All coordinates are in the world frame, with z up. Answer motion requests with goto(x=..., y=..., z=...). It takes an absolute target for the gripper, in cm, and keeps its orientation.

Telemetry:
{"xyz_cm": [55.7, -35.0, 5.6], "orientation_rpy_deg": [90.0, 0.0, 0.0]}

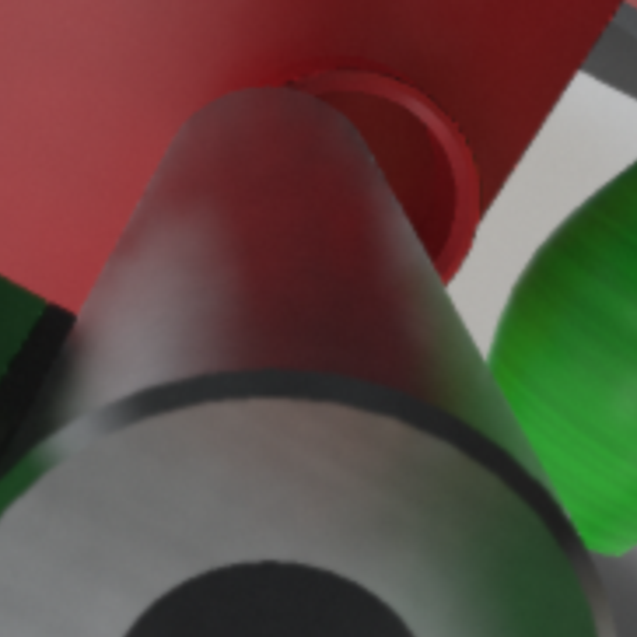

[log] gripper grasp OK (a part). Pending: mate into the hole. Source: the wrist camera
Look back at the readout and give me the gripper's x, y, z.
[55.7, -35.0, 5.6]
